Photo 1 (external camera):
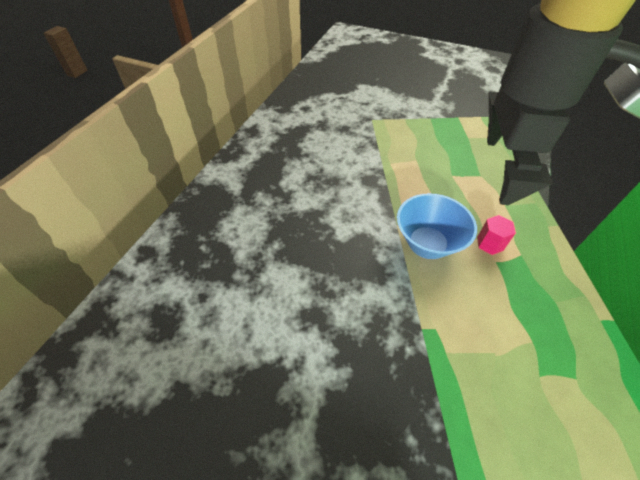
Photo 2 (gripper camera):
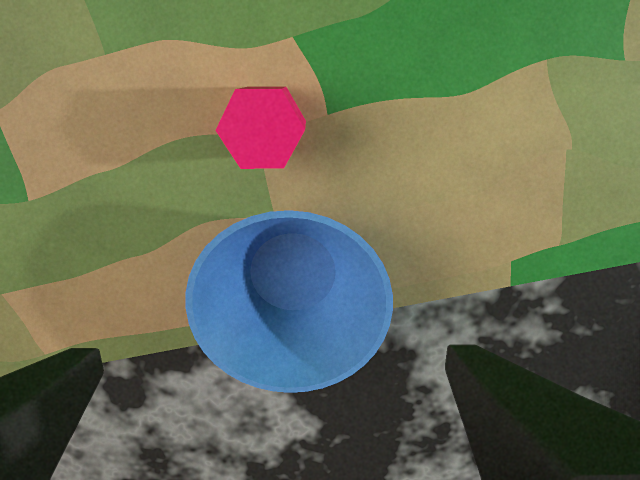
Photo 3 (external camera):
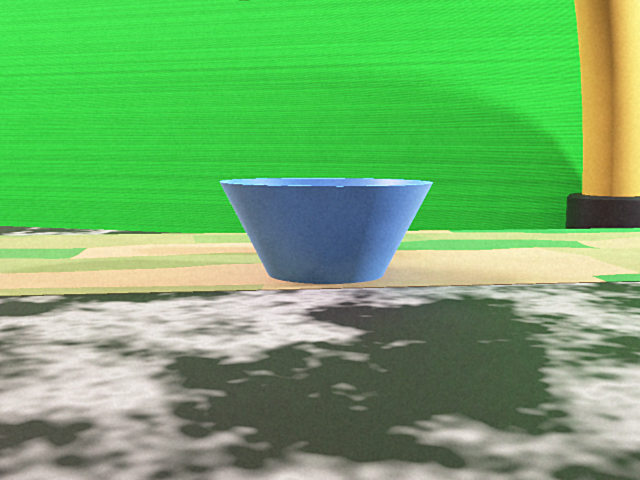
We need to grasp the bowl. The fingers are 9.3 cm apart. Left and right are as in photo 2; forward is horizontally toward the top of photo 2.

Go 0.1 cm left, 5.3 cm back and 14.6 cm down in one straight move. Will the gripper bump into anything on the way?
Yes.
